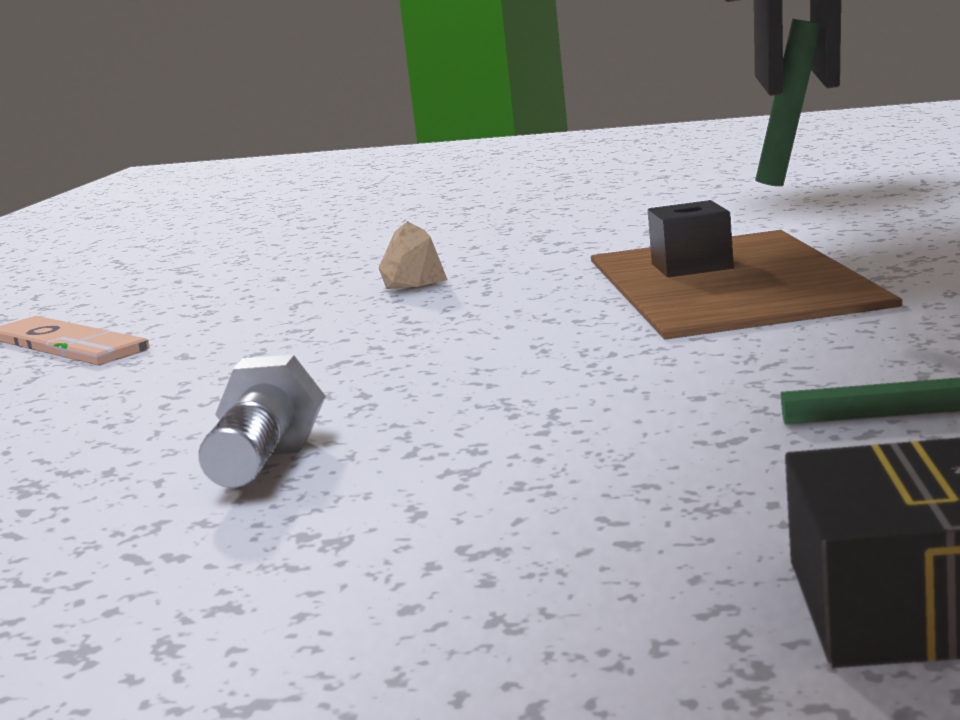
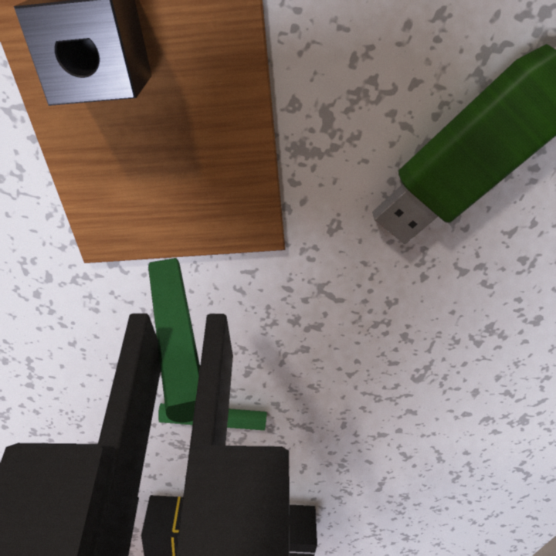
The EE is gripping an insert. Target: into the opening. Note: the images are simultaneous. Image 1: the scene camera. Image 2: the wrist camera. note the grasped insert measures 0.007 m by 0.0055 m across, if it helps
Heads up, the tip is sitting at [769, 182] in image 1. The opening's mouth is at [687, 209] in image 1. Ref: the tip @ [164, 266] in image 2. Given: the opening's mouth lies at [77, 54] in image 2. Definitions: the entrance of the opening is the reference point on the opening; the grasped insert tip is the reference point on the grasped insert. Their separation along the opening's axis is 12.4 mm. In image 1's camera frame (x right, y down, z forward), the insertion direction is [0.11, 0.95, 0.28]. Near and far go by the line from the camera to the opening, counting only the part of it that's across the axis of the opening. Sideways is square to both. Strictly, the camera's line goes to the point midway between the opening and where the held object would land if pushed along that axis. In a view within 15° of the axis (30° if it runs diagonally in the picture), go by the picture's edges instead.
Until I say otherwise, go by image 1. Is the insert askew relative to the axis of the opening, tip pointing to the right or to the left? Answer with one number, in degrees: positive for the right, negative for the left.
-16
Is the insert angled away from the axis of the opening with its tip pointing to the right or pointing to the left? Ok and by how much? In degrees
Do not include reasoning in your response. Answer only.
16° left
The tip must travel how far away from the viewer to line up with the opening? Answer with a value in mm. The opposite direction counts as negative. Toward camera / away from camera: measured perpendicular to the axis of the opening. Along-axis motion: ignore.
38
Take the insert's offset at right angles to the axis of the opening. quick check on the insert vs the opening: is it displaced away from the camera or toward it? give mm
toward the camera, 38 mm
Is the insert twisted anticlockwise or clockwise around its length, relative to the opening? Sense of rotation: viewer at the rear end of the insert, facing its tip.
Clockwise
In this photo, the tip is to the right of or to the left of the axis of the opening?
Right
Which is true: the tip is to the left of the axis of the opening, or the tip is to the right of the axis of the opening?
Right
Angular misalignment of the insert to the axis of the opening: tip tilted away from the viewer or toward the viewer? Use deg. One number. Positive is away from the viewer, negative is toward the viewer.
1
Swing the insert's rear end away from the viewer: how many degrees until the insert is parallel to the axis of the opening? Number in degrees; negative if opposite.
1
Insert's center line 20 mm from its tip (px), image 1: [788, 101]
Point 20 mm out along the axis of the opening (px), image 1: [682, 136]
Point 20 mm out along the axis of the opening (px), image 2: [38, 86]
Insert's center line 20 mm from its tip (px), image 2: [174, 329]
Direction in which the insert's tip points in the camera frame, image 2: [-0.25, -0.63, 0.74]
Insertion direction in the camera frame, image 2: [0.01, -0.60, 0.80]
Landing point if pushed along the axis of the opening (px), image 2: [173, 236]
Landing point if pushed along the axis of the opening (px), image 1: [772, 232]
